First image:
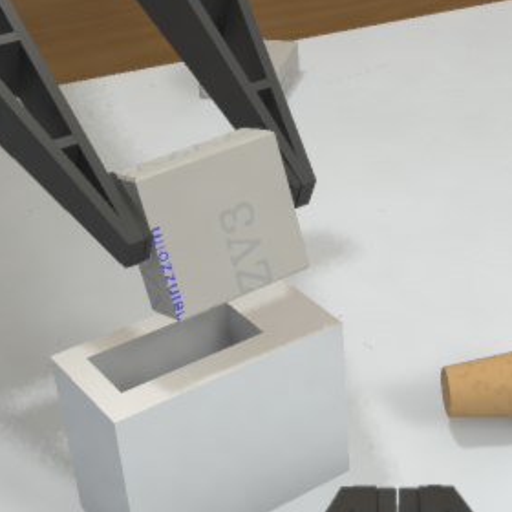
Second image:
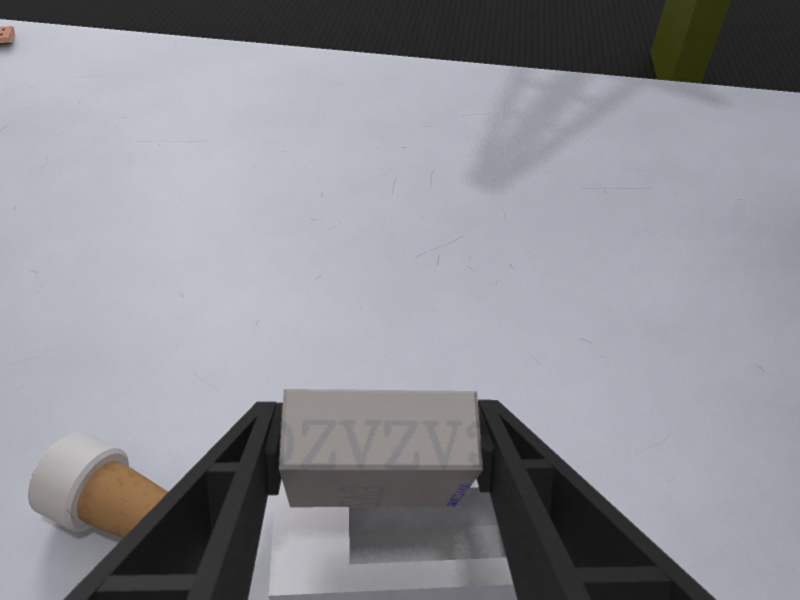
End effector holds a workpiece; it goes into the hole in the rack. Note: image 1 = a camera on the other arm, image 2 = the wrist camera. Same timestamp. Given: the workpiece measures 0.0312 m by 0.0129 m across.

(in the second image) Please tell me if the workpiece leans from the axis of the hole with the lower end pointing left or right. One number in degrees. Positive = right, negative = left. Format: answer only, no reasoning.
-4
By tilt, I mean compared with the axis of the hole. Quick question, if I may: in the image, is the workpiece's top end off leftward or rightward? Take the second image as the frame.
It is off 4° rightward.
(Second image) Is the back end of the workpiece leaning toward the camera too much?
Yes
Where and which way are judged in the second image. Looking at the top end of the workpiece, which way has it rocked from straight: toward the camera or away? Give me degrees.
Toward the camera, 18°
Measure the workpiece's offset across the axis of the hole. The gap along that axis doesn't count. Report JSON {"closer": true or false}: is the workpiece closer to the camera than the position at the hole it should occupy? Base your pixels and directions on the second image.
{"closer": false}
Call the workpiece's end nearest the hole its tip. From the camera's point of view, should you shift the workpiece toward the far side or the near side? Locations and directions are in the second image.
The near side
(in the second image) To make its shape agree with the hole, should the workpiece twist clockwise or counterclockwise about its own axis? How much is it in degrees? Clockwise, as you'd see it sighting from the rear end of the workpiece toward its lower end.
counterclockwise, 2°
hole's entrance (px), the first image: (176, 345)
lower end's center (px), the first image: (232, 290)
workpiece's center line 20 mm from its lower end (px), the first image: (206, 199)
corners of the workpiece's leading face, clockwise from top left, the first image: (157, 312), (280, 261), (306, 268), (181, 321)
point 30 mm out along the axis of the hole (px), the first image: (159, 221)
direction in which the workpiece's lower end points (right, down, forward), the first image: [0.22, 0.92, 0.34]
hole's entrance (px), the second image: (433, 523)
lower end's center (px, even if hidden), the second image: (372, 473)
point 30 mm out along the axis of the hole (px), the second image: (444, 438)
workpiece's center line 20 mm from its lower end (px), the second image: (378, 445)
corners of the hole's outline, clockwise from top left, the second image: (348, 492), (509, 486), (523, 556), (349, 564)
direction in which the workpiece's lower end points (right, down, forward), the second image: [-0.07, 0.46, 0.89]
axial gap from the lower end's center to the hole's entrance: 11 mm
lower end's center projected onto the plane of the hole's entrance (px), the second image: (372, 503)
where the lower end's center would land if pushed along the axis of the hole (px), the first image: (237, 334)
